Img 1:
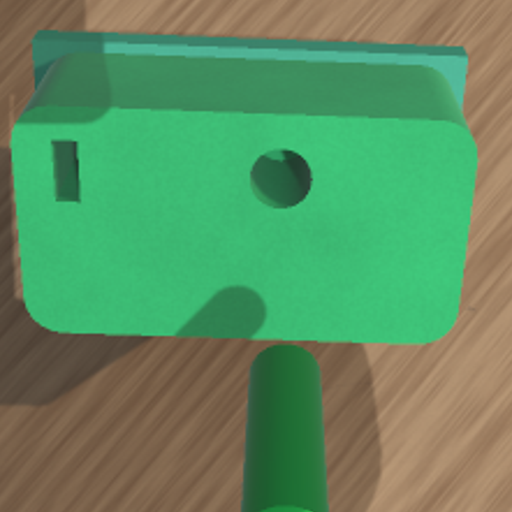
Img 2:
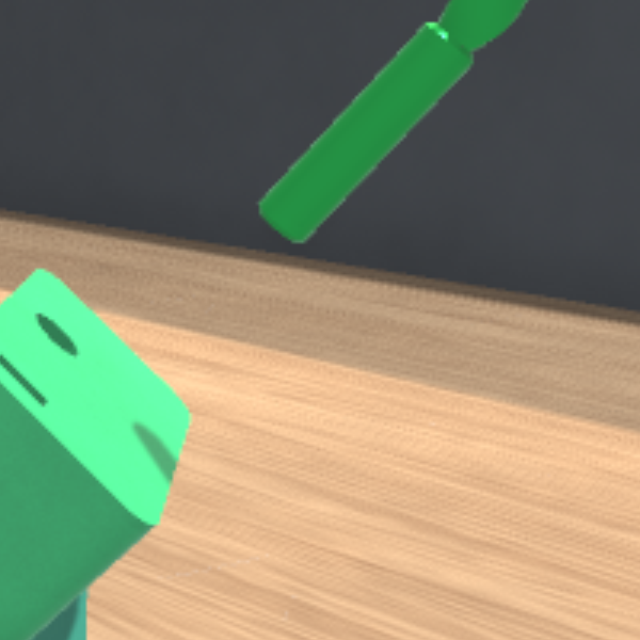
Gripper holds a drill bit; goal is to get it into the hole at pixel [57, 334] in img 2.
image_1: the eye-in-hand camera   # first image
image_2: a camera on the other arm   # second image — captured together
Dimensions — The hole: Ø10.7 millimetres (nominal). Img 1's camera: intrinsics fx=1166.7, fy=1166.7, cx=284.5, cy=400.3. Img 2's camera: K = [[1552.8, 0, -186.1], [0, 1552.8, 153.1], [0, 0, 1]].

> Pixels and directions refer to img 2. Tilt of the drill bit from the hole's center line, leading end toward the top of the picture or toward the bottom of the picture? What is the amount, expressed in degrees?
down, 3°
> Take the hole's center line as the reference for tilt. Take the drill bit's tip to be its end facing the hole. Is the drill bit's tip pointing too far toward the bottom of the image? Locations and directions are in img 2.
Yes
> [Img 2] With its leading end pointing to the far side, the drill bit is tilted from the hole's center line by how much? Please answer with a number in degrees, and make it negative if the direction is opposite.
0
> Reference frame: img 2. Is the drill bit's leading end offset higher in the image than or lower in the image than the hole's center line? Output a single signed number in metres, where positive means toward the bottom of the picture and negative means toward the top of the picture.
+0.0136
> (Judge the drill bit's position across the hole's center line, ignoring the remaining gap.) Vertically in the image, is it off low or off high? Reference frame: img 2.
Low
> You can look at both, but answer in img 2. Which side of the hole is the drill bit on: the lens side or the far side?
the far side
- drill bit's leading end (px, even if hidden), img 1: [284, 372]
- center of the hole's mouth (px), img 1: [280, 179]
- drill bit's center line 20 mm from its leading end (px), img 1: [284, 442]
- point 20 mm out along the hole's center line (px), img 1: [281, 224]
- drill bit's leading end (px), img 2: [277, 226]
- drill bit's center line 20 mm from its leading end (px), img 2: [355, 143]
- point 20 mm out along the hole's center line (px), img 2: [132, 260]
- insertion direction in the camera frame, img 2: [-0.64, 0.71, 0.28]
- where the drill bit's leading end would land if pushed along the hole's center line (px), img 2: [111, 386]
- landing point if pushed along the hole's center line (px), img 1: [284, 253]
